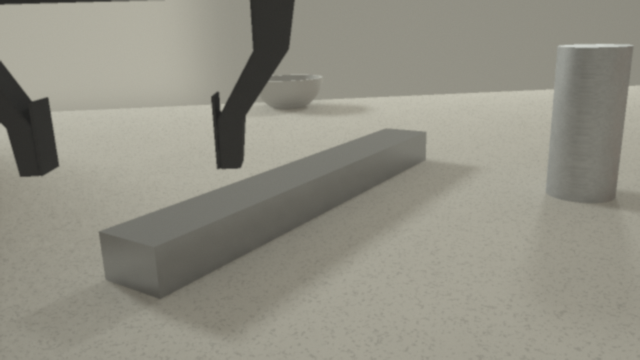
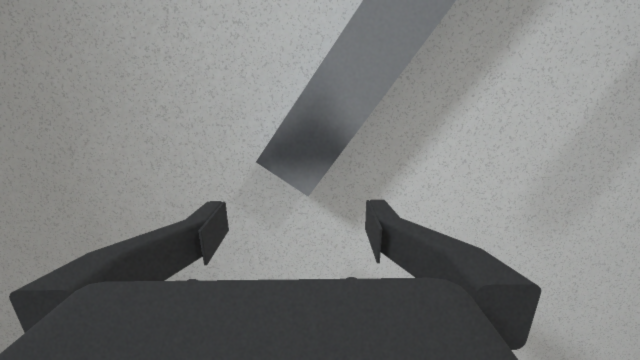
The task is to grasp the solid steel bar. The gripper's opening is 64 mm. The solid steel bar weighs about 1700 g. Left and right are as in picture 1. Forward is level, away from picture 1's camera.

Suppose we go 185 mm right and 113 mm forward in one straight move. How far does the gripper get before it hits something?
About 191 mm
